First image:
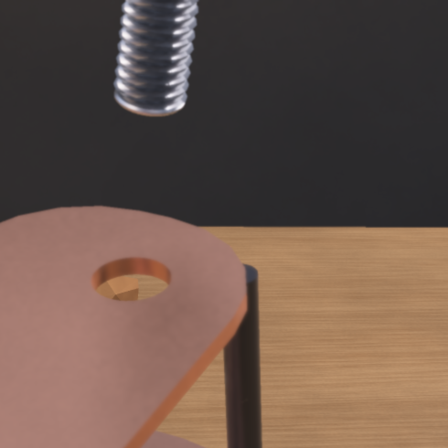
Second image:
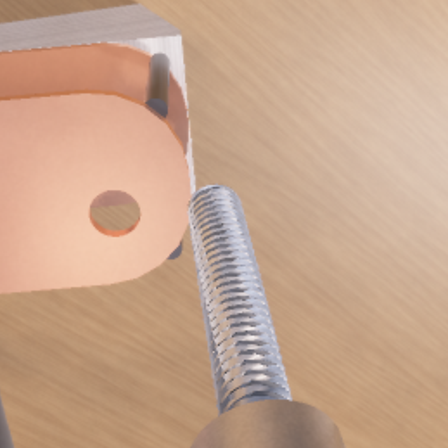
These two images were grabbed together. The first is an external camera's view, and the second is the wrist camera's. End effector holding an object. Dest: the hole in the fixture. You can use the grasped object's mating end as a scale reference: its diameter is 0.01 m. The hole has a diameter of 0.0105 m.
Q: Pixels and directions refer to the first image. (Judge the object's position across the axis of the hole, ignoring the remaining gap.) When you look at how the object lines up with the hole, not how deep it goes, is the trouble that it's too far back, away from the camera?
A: Yes
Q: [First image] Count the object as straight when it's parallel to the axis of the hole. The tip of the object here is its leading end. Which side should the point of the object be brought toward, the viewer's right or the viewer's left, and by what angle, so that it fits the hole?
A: The viewer's right, 9°
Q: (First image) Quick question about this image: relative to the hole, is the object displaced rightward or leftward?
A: It's displaced rightward.
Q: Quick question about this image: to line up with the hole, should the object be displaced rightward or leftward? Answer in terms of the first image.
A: It should be displaced leftward.
